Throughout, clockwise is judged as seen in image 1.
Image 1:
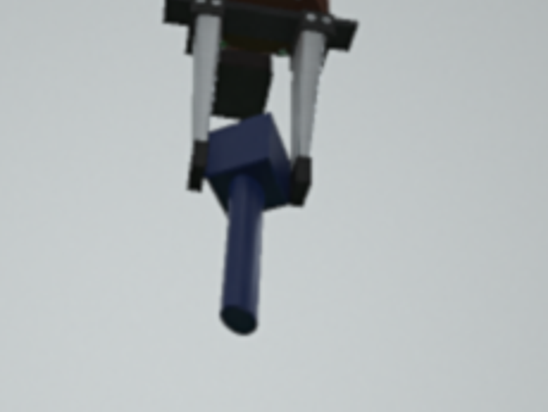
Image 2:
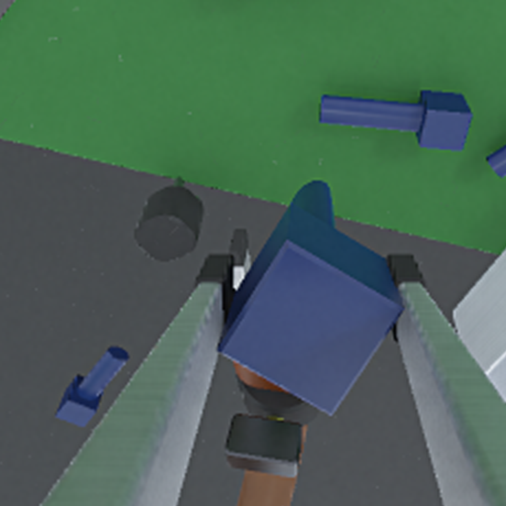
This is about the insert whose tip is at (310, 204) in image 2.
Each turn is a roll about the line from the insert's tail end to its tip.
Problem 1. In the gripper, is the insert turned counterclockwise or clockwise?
counterclockwise
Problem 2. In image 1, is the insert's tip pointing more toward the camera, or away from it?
toward
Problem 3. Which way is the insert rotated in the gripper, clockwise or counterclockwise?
counterclockwise
